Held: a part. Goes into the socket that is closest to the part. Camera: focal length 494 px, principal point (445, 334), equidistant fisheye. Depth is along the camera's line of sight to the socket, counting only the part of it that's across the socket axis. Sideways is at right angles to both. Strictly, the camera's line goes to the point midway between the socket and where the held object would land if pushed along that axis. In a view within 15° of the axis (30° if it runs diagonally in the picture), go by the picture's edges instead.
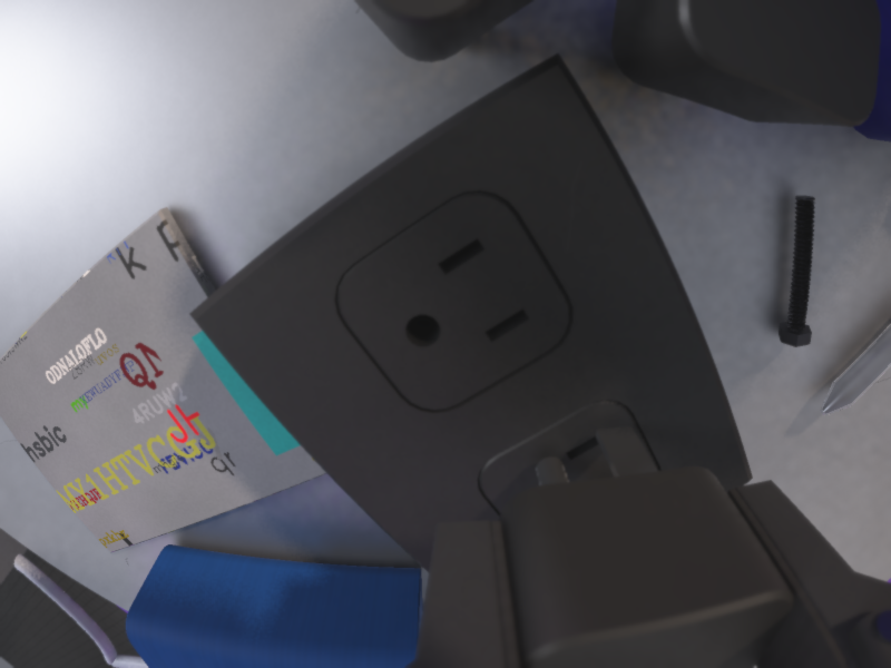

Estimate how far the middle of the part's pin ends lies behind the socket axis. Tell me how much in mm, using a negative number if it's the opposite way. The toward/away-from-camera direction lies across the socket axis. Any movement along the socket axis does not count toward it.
-5.3
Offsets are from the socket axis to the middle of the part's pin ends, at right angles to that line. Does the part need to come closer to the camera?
No.
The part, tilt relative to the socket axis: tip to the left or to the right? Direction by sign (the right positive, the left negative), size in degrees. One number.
0.3
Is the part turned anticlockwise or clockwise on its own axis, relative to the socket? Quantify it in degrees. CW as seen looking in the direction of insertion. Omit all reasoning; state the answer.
30.0° clockwise
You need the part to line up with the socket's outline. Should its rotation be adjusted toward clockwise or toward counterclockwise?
It should be adjusted toward counterclockwise.
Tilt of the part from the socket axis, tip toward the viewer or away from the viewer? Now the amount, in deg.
0.0°
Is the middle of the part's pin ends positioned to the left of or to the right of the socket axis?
Right
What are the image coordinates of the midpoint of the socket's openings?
(574, 483)
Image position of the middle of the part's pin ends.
(581, 462)
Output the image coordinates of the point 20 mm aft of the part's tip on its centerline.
(612, 544)
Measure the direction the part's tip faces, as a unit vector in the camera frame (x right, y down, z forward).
[-0.01, -0.38, 0.93]
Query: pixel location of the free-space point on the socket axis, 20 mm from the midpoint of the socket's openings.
(602, 562)
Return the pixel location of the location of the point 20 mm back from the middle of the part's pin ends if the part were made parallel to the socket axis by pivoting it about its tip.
(612, 543)
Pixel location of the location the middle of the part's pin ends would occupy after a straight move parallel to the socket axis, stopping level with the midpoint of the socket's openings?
(579, 457)
